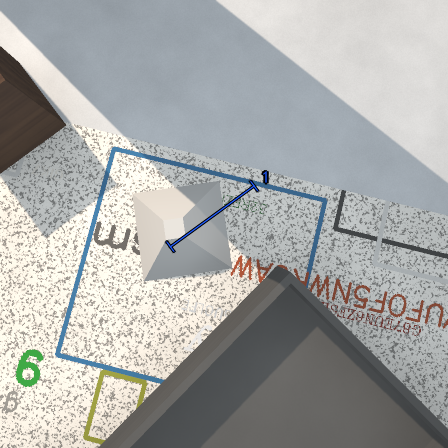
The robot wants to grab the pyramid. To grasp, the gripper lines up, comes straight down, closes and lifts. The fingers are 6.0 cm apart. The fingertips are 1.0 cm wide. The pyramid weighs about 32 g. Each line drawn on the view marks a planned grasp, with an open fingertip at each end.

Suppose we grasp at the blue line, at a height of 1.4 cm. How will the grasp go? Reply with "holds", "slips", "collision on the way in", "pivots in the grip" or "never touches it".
collision on the way in

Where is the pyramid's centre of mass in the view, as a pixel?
(179, 230)
